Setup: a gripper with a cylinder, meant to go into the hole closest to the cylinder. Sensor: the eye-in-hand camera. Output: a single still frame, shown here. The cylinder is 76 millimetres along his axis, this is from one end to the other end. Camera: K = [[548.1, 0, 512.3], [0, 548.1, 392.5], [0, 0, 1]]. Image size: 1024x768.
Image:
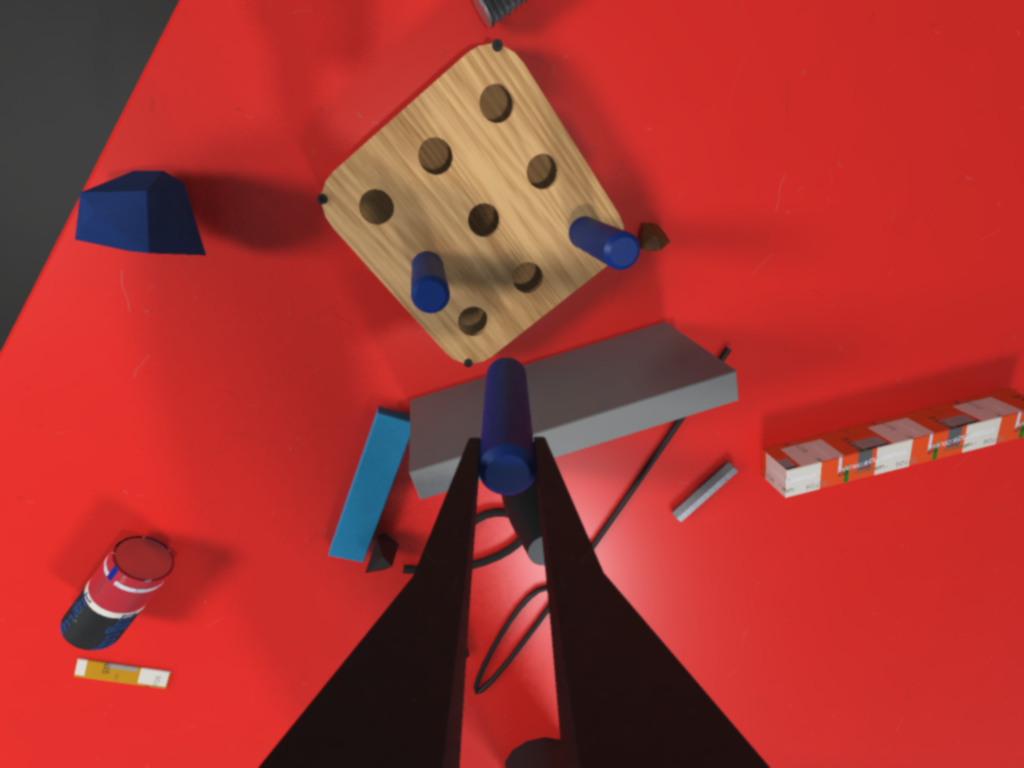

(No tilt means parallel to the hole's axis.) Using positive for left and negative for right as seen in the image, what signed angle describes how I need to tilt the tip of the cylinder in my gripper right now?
7°
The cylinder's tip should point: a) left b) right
a
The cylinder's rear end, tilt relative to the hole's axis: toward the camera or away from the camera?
Toward
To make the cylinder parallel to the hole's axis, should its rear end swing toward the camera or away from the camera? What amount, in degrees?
Away, 4°
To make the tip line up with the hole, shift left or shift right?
Left
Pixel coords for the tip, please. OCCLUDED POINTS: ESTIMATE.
(506, 374)
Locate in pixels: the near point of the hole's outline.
(468, 307)
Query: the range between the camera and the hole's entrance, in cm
28.8 cm
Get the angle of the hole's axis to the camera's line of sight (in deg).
17°
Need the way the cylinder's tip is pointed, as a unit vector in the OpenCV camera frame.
[-0.02, -0.38, 0.93]
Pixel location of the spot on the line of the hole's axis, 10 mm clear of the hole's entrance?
(475, 327)
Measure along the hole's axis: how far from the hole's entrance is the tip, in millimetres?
78 mm
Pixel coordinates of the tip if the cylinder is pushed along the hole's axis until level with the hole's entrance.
(483, 318)
